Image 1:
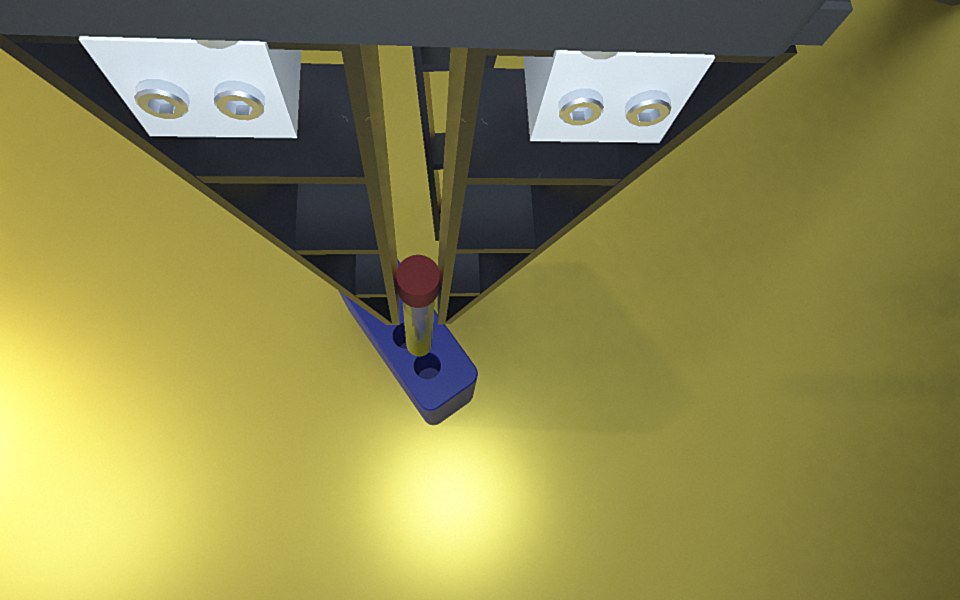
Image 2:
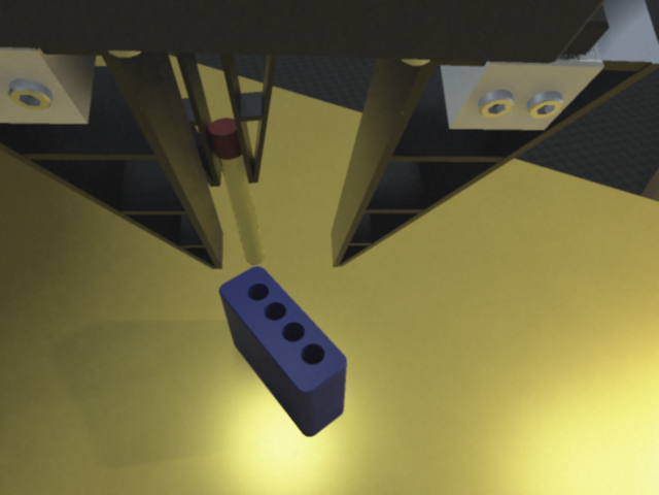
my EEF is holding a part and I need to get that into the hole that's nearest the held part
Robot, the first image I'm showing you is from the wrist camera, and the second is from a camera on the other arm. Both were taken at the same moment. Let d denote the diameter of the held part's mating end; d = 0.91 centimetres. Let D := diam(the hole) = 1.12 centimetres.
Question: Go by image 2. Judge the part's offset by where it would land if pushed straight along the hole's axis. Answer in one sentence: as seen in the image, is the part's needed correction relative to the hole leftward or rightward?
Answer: Its needed correction is leftward.
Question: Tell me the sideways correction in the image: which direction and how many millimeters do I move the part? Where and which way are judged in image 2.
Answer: Left, 1.6 mm
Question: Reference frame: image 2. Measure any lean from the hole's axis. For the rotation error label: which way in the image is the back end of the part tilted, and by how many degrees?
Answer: Left, 2.5°
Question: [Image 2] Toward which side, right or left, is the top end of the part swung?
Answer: left
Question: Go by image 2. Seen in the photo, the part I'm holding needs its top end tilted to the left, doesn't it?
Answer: No
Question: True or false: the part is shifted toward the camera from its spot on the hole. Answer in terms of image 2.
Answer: True
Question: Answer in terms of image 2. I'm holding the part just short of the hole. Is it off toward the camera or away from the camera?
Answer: It's off toward the camera.
